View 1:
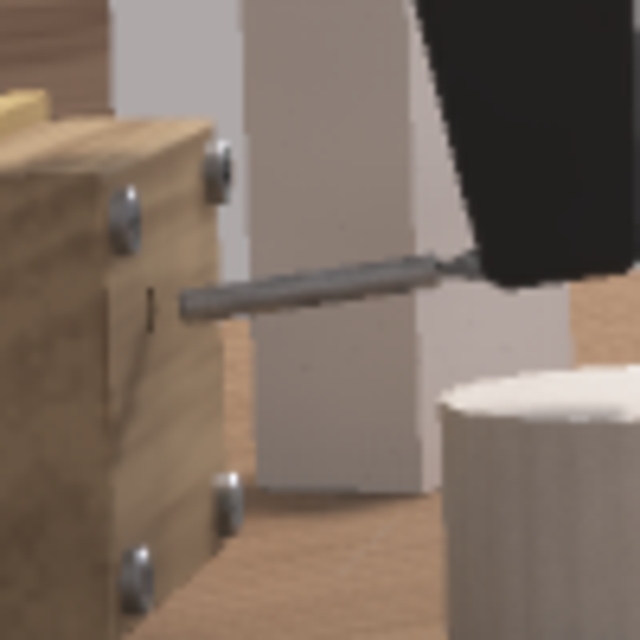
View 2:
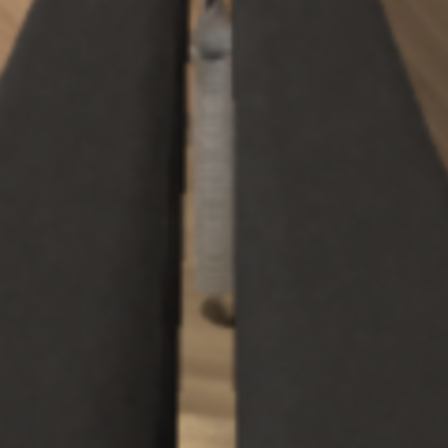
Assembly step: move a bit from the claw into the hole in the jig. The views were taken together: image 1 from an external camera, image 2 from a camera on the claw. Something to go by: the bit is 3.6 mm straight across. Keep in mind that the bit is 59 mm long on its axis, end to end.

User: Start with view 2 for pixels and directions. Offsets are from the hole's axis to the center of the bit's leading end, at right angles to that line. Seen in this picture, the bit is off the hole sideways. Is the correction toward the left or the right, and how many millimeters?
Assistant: Toward the right, 1 mm
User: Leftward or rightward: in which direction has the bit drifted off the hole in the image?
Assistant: Leftward
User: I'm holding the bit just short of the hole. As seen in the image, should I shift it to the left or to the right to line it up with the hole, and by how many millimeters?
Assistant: To the right, 1 mm
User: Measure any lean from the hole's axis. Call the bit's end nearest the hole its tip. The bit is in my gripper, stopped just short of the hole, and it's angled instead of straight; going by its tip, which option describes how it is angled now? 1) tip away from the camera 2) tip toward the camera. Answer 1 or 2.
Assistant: 1
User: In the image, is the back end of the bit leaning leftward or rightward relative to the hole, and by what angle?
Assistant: Leftward, 8.1°
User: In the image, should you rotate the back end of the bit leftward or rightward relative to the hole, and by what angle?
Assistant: Rightward, 8.1°
